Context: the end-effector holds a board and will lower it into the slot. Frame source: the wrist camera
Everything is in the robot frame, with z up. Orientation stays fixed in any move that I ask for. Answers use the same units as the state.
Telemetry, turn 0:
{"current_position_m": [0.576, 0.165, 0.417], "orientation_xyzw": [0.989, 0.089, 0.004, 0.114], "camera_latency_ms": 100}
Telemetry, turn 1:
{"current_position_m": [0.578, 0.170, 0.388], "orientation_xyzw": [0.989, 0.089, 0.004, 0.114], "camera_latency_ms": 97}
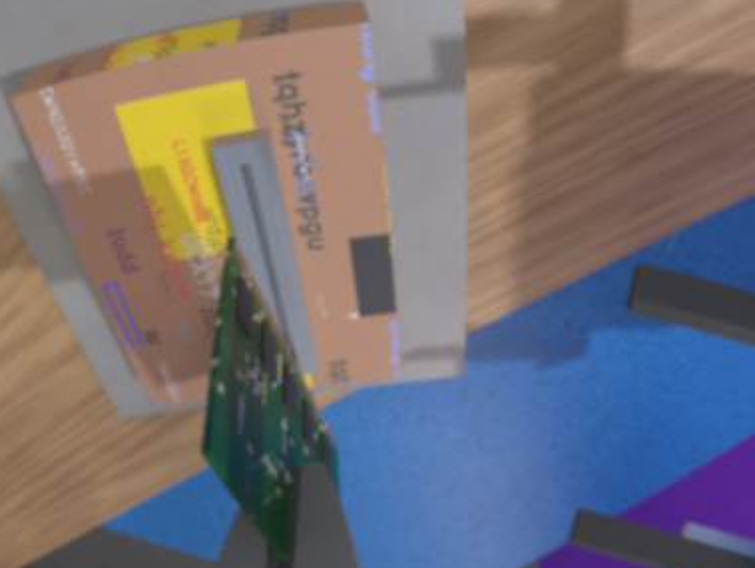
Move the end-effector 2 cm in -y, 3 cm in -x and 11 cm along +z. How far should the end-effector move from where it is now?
[-0.030, -0.020, 0.110]
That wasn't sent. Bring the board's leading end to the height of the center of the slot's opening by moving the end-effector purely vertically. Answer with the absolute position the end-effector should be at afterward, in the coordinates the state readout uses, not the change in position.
[0.578, 0.170, 0.351]
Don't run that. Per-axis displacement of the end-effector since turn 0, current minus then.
[0.002, 0.005, -0.029]
